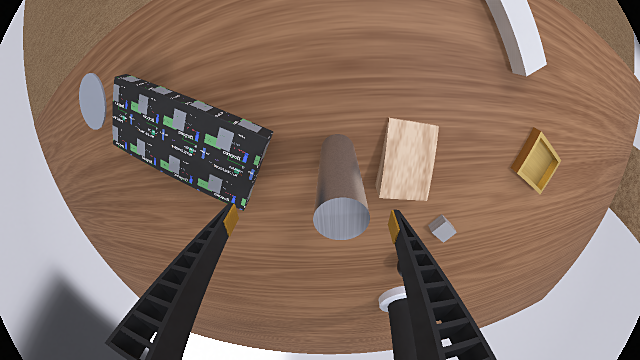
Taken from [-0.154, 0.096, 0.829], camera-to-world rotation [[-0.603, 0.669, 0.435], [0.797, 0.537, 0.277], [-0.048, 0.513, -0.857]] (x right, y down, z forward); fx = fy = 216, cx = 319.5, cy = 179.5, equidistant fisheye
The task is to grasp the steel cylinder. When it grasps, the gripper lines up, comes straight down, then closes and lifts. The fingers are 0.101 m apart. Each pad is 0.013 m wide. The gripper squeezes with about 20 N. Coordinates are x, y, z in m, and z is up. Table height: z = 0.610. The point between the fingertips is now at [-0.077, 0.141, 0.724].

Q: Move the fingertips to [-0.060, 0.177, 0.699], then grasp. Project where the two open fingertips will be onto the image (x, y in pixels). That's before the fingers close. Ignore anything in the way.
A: [276, 225] and [396, 228]

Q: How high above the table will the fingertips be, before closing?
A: 0.089 m

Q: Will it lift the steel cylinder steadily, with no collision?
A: No

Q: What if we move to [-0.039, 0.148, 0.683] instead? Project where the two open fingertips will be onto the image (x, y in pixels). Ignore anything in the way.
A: [244, 211] and [353, 216]

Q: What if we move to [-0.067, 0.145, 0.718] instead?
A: [240, 216] and [381, 222]
